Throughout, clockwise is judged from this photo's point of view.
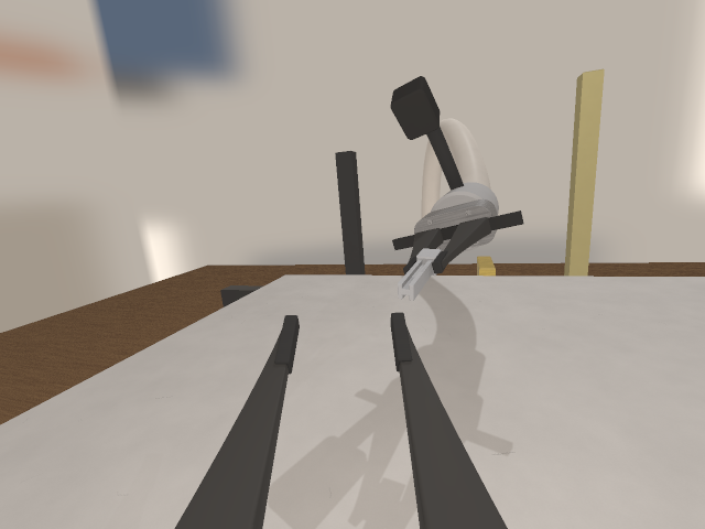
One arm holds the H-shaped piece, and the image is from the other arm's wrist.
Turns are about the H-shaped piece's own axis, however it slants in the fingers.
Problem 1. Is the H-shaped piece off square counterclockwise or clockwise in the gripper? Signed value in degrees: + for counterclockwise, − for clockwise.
-15
